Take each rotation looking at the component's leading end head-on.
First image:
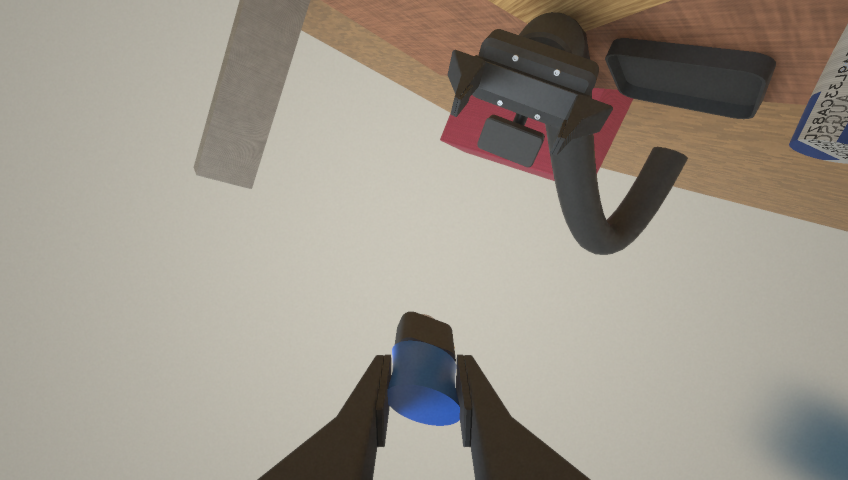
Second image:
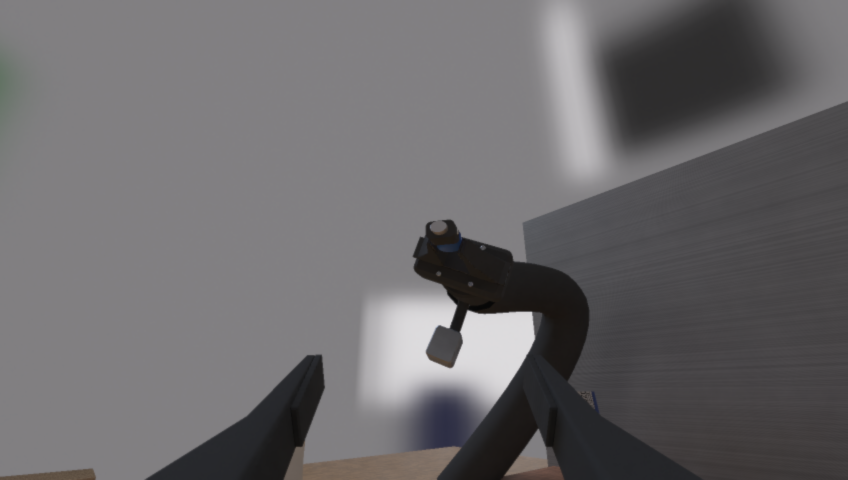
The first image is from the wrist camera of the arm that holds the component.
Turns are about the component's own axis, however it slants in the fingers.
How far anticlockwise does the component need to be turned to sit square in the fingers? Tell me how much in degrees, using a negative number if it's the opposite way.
-22.0
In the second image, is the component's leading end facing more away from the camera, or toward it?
Toward
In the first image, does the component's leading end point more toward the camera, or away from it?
Away
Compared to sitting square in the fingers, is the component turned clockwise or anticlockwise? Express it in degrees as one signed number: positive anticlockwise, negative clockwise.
22.0
